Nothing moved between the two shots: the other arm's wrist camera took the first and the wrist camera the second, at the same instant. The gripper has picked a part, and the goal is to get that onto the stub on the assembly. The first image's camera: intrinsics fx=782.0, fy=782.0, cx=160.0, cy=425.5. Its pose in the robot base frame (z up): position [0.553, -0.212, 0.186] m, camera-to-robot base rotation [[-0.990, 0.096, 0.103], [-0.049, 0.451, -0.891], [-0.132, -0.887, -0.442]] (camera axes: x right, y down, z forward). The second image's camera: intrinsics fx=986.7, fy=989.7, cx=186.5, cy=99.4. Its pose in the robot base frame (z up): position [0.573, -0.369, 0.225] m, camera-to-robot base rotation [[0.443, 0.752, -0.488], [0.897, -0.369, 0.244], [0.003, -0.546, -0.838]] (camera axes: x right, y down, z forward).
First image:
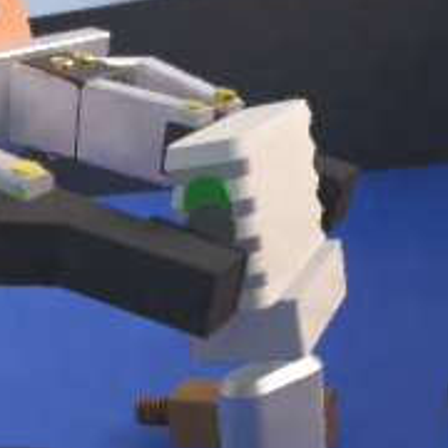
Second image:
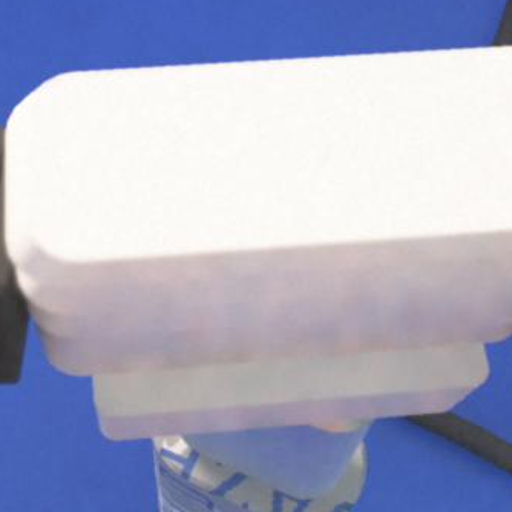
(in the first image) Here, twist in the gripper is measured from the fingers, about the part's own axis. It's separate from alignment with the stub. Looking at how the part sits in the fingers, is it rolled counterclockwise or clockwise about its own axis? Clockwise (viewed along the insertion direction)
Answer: counterclockwise
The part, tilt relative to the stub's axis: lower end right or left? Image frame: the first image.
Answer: right
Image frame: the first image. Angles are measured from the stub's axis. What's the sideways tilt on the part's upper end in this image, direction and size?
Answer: Left, 4°
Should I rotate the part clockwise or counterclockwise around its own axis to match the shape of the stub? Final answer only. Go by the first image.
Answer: clockwise
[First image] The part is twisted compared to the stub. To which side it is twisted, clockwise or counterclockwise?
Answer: Counterclockwise
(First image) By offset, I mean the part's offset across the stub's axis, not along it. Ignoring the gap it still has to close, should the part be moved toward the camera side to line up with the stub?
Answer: Yes
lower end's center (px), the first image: [273, 326]
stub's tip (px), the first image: [268, 364]
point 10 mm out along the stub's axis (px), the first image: [264, 312]
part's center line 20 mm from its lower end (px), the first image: [255, 216]
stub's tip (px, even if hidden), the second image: [280, 345]
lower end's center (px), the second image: [266, 314]
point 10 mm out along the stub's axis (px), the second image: [289, 308]
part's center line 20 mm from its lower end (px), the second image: [294, 236]
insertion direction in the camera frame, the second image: [0.00, 0.55, 0.84]
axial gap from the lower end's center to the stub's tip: 6.8 mm
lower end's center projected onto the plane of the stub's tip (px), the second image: [261, 339]
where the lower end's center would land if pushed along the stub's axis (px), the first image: [275, 361]
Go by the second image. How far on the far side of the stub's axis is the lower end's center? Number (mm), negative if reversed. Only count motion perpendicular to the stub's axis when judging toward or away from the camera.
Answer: 0.1
